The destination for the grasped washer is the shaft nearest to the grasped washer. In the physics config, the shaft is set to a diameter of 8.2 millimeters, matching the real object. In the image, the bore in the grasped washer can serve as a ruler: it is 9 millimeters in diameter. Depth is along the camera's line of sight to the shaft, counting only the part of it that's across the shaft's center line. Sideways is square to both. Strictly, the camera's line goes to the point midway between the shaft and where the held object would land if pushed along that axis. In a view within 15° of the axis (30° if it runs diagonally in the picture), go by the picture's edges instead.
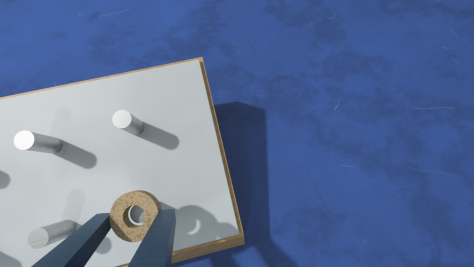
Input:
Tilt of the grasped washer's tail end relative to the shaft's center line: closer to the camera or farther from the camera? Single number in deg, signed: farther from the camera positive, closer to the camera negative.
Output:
6
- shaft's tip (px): (139, 213)
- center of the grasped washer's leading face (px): (138, 214)
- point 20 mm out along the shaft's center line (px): (124, 220)
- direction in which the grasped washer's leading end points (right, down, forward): [0.04, 0.10, 0.99]
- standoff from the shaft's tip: 1.2 mm
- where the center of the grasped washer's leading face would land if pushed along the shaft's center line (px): (139, 213)
